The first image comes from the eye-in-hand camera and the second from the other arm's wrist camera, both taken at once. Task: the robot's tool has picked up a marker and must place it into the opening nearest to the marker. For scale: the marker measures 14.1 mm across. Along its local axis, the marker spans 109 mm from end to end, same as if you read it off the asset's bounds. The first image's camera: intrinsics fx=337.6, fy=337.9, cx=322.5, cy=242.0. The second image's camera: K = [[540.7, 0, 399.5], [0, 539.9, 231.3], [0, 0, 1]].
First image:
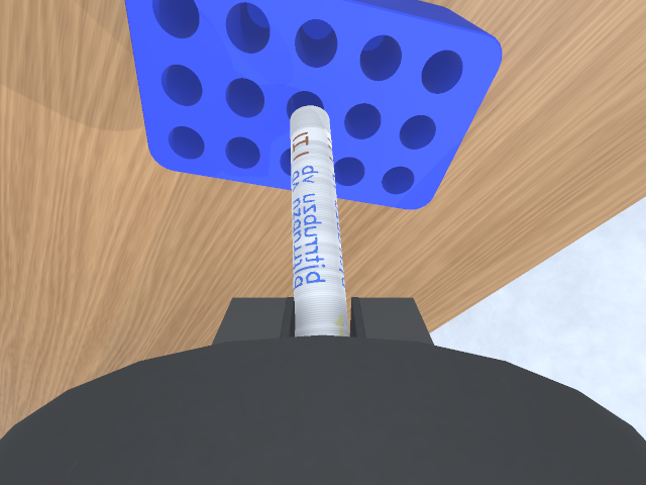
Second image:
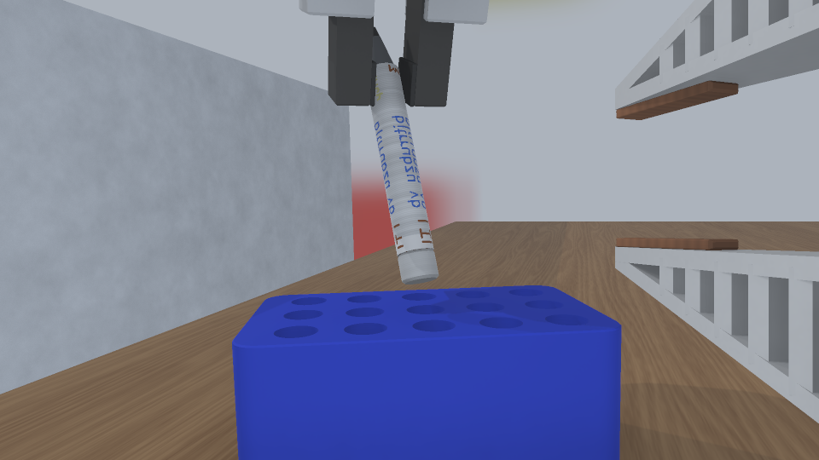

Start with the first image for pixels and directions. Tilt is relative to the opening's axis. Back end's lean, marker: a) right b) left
a
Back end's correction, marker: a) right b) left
b
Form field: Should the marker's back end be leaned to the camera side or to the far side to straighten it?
The back end should be leaned 19.9° to the camera side.
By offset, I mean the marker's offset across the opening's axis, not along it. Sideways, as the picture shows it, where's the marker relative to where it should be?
Too far right
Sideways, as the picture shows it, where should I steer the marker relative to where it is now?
Further left
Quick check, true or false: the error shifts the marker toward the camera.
True
